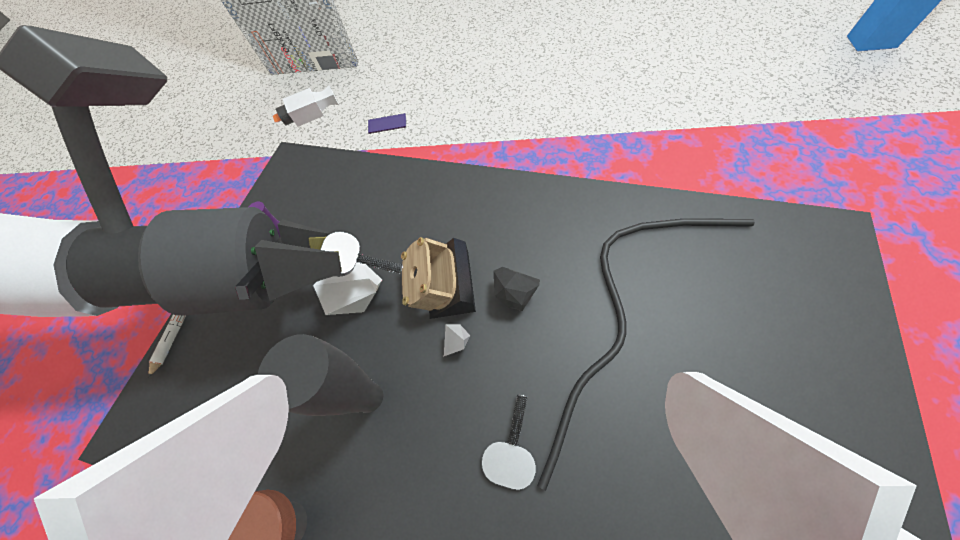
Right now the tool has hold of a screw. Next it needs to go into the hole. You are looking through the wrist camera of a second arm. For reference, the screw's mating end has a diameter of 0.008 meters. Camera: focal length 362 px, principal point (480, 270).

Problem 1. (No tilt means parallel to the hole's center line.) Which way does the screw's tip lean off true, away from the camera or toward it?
Toward
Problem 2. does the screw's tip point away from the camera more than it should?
no
